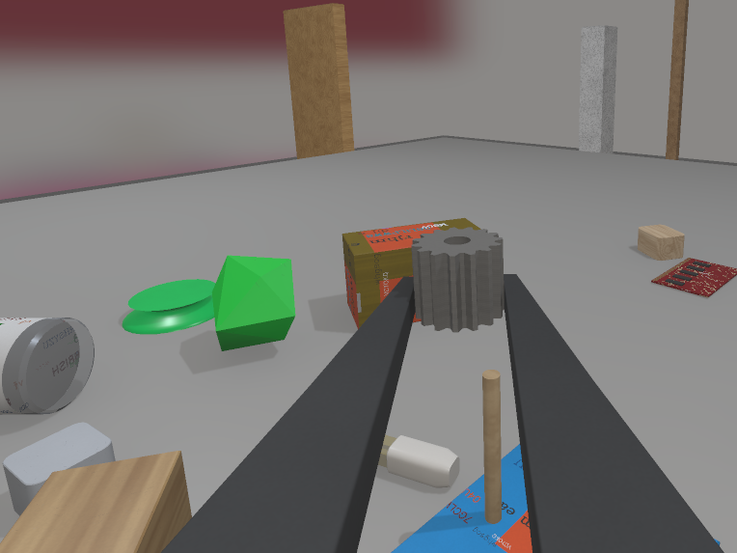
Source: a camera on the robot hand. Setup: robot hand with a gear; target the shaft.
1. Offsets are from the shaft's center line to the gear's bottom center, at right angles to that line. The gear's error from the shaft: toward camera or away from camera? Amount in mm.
Toward camera, 27.7 mm.
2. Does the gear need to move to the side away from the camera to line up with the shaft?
Yes
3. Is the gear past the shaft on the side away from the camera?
No
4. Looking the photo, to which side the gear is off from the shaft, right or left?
Left
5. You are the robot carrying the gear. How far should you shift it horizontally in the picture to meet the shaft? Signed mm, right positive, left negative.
+10.0 mm
